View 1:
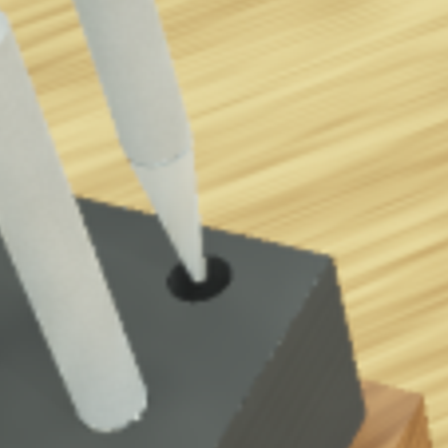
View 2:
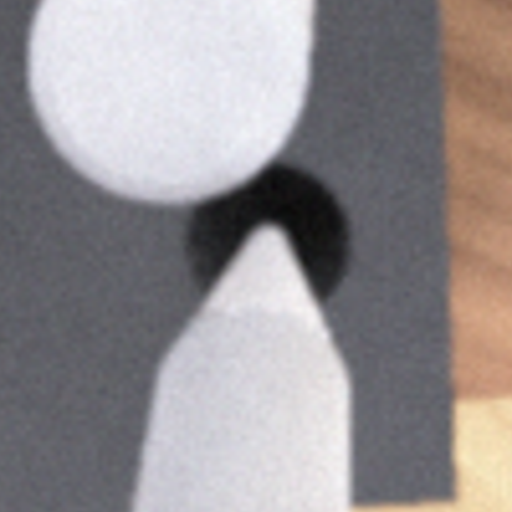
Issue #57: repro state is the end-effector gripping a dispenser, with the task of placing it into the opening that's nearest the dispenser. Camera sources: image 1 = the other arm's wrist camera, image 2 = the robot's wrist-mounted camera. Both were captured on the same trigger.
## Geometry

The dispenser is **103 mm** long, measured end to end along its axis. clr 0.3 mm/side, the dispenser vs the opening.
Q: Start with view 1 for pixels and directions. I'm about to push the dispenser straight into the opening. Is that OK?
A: Yes. It's lined up and straight, so push it straight in.

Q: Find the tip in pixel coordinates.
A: [198, 277]

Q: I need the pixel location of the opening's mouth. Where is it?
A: [199, 278]

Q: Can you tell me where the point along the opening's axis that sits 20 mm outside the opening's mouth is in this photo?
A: [173, 190]

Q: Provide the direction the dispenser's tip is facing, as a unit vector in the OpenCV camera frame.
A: [0.06, 0.63, 0.78]

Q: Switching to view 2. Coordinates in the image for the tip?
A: [267, 242]

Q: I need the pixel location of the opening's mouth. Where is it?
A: [267, 244]

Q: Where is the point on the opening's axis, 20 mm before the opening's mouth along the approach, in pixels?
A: [258, 341]

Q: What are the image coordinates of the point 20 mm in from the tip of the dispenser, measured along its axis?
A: [258, 340]

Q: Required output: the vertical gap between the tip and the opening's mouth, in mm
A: 0.2

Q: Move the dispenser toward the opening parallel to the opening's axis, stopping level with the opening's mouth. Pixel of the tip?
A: [267, 242]

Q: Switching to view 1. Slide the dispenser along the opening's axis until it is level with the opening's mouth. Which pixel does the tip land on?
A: [198, 278]
